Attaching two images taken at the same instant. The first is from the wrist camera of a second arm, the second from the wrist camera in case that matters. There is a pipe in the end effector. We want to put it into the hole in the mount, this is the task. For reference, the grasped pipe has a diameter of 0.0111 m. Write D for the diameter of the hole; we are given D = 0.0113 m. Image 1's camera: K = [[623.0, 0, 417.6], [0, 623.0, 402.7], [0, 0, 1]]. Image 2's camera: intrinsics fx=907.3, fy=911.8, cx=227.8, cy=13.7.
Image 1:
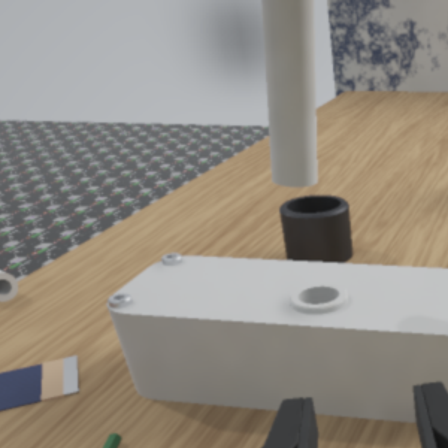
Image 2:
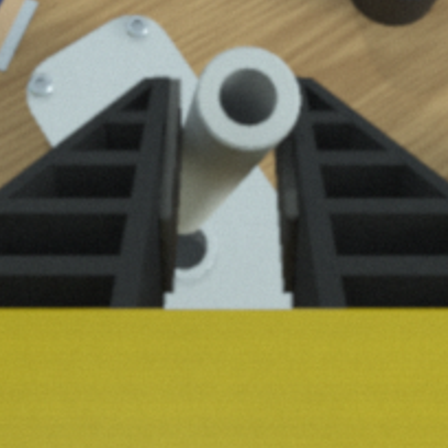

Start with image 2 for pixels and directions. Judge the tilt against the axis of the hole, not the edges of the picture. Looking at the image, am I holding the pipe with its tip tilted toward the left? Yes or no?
Yes

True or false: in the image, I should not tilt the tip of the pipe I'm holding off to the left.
True

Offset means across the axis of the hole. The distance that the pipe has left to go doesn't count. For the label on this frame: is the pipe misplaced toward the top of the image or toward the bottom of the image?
Top

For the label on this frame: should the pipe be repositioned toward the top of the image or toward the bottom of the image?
Bottom

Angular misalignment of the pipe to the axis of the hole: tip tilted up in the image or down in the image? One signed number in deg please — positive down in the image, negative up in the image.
-4

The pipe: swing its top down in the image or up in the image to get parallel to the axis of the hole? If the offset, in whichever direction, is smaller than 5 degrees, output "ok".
ok
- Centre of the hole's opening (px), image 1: [318, 295]
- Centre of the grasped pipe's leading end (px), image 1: [294, 180]
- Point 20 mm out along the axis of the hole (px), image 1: [309, 223]
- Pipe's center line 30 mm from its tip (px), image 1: [289, 42]
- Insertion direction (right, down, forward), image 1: [0.02, 0.82, 0.58]
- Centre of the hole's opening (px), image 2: [184, 246]
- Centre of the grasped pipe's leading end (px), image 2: [183, 207]
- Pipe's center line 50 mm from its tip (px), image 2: [204, 172]
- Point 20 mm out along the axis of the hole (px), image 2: [184, 233]
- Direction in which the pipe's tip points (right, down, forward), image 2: [-0.11, 0.31, 0.94]
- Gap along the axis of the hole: 29.8 mm
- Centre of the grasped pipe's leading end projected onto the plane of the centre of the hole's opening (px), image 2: [184, 229]
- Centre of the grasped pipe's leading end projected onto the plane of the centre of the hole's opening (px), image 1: [309, 290]
